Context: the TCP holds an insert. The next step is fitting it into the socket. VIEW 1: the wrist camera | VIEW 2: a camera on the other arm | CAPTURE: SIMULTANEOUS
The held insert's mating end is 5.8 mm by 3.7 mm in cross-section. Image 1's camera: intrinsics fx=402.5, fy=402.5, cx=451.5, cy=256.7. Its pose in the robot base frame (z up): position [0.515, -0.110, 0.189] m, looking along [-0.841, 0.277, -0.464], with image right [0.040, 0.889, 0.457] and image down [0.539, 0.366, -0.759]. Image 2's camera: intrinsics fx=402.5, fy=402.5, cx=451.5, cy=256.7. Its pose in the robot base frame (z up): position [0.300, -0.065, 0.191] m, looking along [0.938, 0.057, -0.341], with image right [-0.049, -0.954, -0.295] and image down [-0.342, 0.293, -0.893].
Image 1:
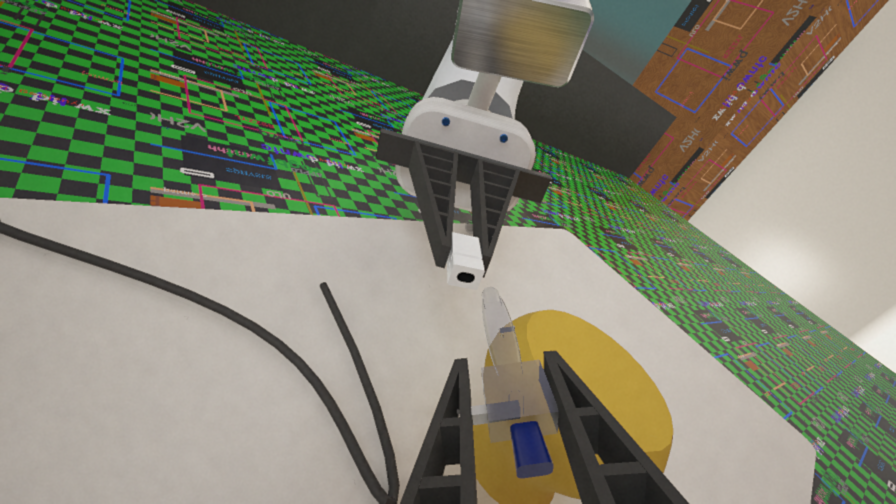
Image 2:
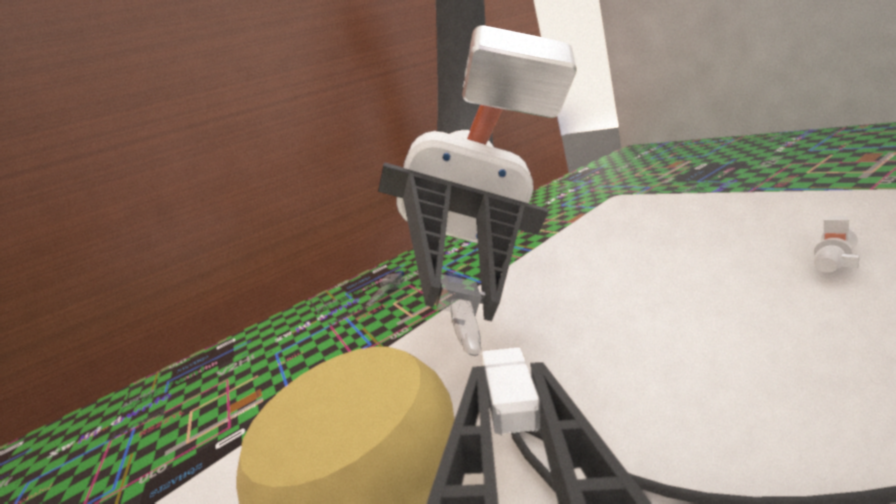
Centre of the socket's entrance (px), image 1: (465, 277)
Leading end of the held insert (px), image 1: (488, 289)
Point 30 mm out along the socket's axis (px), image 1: (472, 338)
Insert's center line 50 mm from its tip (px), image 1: (522, 420)
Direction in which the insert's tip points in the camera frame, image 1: [-0.09, -0.57, 0.82]
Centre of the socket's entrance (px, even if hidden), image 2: (501, 362)
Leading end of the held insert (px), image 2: (473, 352)
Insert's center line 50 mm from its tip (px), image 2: (455, 289)
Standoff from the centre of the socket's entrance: 5.5 mm
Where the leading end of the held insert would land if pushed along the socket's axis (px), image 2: (475, 363)
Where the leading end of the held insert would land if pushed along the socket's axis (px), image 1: (487, 279)
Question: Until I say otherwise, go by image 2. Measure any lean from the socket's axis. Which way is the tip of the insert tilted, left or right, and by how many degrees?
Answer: Right, 3 degrees
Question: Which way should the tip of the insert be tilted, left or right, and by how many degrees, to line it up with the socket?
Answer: Left, 3 degrees
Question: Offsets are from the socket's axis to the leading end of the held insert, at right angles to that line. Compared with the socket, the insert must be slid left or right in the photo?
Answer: Right
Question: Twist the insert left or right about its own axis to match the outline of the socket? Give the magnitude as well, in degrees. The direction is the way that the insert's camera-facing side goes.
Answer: Left, 21°
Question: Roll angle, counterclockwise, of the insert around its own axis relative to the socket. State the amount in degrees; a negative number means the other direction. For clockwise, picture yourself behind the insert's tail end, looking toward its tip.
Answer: 21
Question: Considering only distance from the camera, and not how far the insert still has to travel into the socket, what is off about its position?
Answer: It is too close to the camera
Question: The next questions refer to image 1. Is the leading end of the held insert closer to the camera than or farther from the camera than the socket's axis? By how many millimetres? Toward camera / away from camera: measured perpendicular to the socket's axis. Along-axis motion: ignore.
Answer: Farther, 2.4 mm
